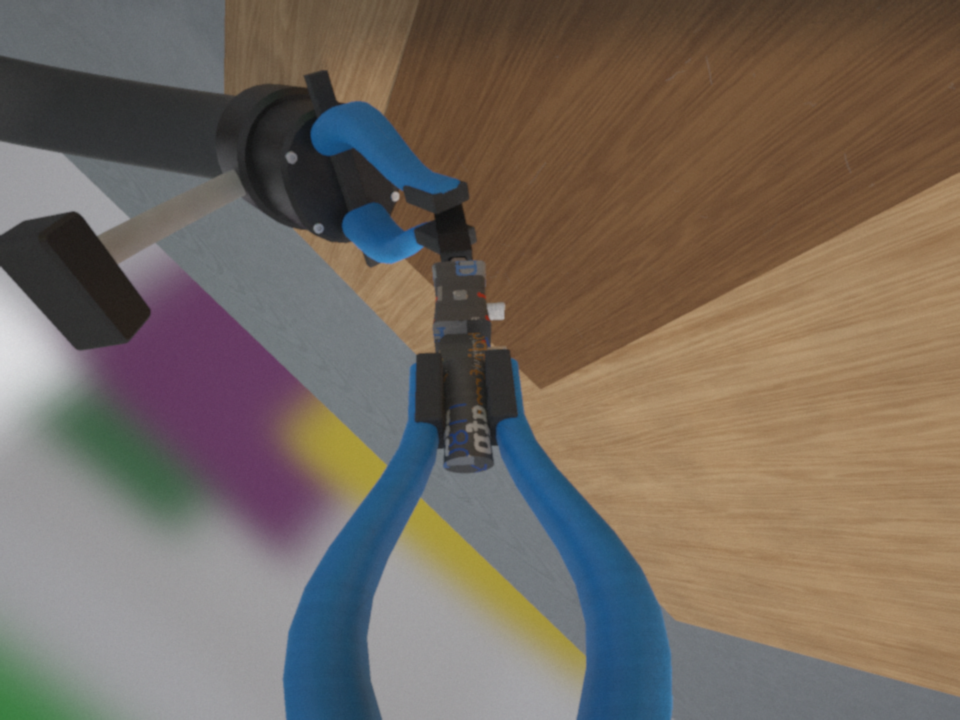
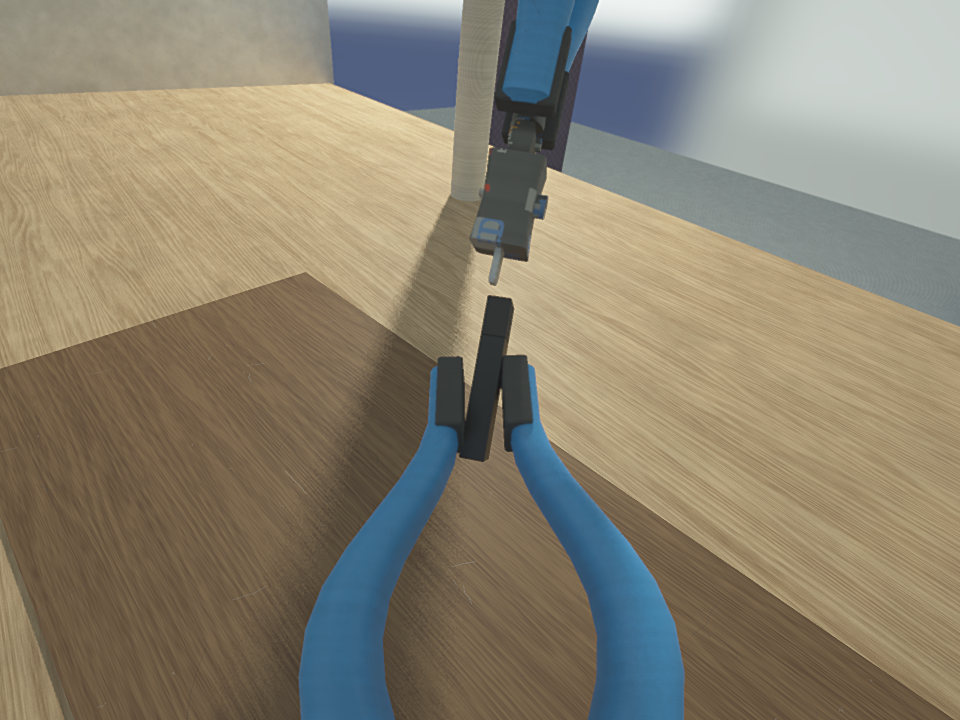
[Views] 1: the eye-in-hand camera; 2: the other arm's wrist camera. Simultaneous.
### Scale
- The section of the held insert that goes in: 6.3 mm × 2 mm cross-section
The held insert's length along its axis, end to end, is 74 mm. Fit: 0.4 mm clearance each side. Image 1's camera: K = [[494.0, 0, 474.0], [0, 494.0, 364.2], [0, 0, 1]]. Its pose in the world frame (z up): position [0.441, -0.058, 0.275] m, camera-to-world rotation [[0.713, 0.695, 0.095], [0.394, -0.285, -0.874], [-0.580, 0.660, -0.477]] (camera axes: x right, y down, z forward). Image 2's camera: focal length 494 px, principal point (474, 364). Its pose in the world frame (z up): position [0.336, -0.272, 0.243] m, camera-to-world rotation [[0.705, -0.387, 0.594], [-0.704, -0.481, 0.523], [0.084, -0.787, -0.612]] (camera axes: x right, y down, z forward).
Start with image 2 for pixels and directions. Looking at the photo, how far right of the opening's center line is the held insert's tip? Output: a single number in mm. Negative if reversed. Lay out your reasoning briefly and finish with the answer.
Tip at (492, 284), opening at (501, 301)
Gap along the axis ≈ 4.4 mm
Pushed straight in, it lands at (489, 299)
Its miss has a component of 12.3 px left
Scale that way ≈ 3.63 px/mm
Offset = 12.3 / 3.63 = 3.4 mm
Answer: -3.4
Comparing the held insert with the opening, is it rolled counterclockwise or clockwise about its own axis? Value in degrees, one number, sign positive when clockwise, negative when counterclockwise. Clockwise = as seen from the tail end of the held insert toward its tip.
0
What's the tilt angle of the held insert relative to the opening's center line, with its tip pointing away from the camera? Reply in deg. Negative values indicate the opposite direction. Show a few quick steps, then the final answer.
Tip at (492, 284)
30 mm back along its center line: (515, 178)
If it were straight, that would be at (510, 181)
The difference has a component of 4.8 px closer to the camera
At about 1.7 px/mm, that's 4.8 / 1.7 = 2.8 mm
Its tail end leans asin(2.8 / 30) = 5° that way, so its tip points farther from the camera
Answer: +5
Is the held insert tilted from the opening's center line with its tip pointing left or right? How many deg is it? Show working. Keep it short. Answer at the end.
Tip at (492, 284)
30 mm back along its center line: (515, 178)
If it were straight, that would be at (510, 181)
The difference has a component of 5.0 px right
At about 3.57 px/mm, that's 5.0 / 3.57 = 1.4 mm
Its tail end leans asin(1.4 / 30) = 3° that way, so its tip points left
Answer: Left, 3°
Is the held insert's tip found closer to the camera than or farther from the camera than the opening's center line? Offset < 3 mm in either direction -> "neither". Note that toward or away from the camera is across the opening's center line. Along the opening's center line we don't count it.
neither
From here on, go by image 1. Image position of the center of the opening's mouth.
(457, 260)
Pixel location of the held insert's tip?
(458, 259)
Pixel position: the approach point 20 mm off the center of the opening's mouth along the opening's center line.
(464, 299)
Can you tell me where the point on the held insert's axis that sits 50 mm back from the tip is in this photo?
(464, 383)
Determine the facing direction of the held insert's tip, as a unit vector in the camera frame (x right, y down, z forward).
[-0.05, -0.80, 0.60]
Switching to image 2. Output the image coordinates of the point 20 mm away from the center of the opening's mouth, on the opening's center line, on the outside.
(513, 231)
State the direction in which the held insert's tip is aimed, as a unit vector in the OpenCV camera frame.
[-0.22, 0.98, 0.00]
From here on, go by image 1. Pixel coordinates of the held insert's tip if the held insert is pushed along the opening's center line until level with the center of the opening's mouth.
(457, 251)
